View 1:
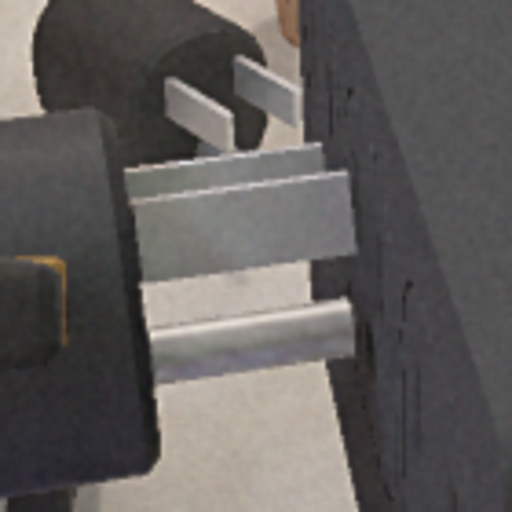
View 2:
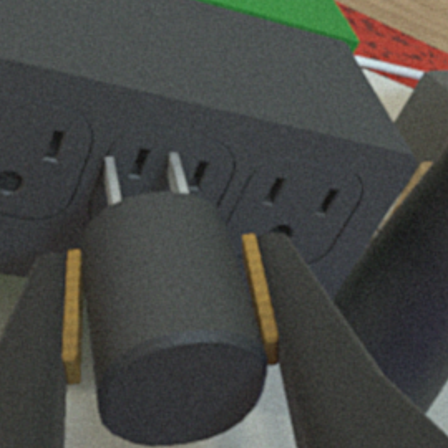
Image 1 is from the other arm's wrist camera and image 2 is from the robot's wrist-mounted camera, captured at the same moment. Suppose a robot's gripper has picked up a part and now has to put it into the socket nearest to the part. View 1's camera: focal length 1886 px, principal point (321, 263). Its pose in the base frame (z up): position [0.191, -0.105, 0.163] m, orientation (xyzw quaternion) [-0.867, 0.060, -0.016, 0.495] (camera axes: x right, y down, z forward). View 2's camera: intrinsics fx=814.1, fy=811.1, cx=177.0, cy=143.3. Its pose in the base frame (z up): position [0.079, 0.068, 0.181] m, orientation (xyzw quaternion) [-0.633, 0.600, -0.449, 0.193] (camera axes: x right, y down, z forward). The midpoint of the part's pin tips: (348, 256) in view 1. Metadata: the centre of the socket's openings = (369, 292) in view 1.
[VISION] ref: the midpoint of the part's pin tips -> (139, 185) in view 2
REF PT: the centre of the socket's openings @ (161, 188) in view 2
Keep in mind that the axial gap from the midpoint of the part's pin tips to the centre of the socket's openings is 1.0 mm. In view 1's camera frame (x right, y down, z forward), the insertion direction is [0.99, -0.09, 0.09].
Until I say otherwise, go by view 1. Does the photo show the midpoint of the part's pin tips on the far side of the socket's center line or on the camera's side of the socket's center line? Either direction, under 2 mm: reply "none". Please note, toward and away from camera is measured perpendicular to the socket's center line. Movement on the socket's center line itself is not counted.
far side

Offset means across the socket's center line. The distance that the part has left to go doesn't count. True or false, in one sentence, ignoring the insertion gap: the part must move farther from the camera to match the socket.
False, it must not move farther from the camera.

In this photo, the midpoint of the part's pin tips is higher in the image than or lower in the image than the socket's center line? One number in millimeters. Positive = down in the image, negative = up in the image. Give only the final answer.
-3.0

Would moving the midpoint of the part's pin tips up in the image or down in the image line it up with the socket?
down

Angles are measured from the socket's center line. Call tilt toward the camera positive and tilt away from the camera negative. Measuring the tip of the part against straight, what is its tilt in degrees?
-2°

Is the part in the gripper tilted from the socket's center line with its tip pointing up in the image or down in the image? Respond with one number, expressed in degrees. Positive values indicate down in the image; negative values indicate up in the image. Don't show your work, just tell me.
-3

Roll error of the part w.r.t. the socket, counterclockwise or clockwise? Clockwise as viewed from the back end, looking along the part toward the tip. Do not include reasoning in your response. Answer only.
counterclockwise

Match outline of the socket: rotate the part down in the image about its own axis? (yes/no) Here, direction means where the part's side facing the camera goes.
yes
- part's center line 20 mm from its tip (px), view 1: (102, 292)
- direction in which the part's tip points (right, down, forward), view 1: [0.98, -0.14, 0.13]
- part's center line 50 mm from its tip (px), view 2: (184, 397)
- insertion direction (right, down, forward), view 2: [-0.12, -0.59, 0.80]
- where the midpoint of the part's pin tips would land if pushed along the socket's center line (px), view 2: (139, 182)
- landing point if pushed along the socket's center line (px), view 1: (360, 255)

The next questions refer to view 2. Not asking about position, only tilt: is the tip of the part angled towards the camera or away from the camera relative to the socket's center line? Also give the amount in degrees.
towards, 3°

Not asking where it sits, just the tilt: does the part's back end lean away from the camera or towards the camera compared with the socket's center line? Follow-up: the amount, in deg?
away, 3°

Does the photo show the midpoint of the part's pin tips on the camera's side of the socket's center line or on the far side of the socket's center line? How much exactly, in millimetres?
camera's side, 2.6 mm

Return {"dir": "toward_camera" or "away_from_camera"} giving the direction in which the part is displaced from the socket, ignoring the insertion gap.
{"dir": "toward_camera"}
